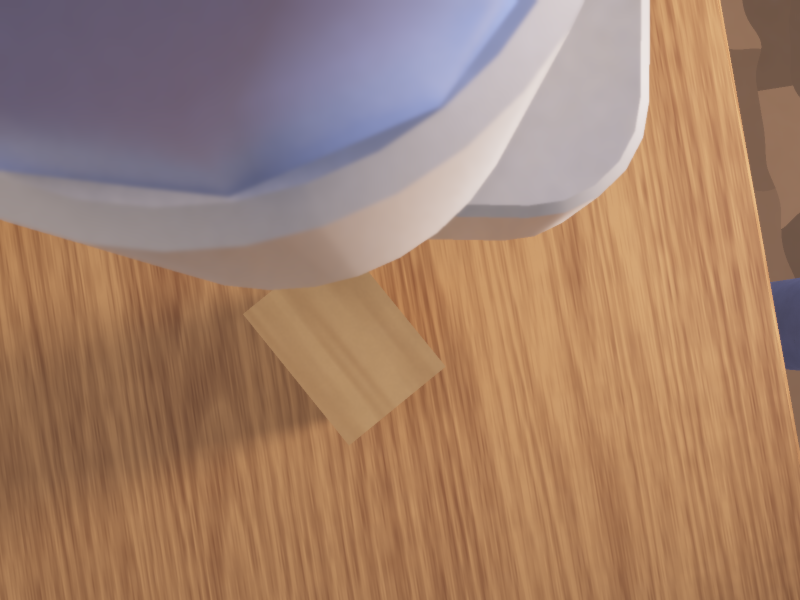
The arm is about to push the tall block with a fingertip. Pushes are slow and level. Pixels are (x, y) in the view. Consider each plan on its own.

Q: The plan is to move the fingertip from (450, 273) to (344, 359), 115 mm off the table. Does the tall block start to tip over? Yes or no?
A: Yes

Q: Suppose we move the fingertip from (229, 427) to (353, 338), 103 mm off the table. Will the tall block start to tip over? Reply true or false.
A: true
